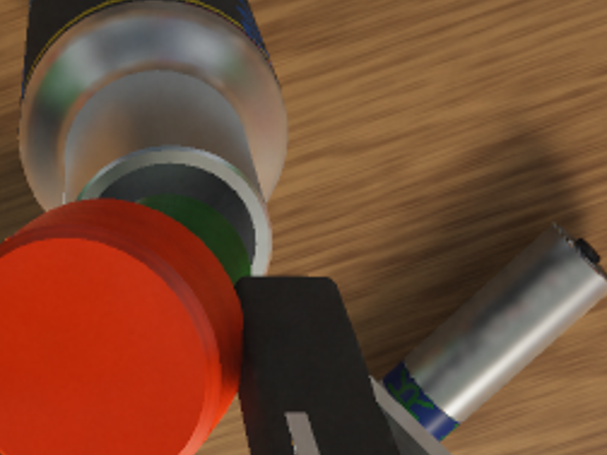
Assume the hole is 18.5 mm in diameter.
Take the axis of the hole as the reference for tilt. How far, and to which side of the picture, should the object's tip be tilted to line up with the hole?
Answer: 19.5° to the left

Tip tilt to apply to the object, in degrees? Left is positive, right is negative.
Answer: +19.5°

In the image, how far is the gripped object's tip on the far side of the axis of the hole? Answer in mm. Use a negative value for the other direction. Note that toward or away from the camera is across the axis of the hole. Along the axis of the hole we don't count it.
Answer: -0.8

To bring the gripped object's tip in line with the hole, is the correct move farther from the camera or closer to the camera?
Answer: farther

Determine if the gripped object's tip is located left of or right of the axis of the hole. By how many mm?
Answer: 0.2 mm right

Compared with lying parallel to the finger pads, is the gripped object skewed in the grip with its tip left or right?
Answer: right

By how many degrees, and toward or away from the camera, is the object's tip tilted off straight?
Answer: 7.9 degrees, away from the camera.

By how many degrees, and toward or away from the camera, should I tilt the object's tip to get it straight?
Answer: 7.9 degrees, toward the camera.

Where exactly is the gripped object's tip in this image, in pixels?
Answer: [173, 271]

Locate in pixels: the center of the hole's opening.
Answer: [168, 245]

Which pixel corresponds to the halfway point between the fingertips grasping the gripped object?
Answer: [95, 317]

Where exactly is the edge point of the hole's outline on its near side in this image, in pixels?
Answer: [157, 164]

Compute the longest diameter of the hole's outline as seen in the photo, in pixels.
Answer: 175

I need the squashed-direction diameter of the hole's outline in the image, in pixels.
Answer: 161

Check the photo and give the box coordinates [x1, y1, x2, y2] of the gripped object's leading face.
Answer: [98, 194, 251, 348]

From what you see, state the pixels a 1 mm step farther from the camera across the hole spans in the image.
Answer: 8.8

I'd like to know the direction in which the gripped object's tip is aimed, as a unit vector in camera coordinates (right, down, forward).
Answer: [0.33, -0.23, 0.92]

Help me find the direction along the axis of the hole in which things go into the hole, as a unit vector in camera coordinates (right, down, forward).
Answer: [-0.02, -0.32, 0.95]

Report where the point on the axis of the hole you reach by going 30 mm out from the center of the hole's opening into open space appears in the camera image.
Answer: [185, 371]

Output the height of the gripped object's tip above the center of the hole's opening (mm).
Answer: 9.0

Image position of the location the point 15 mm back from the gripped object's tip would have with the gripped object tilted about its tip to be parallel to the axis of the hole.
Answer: [182, 335]

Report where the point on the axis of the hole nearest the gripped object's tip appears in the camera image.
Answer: [173, 279]

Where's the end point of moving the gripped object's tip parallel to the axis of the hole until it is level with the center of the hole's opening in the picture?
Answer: [169, 238]

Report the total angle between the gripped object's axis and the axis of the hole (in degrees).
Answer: 21.0
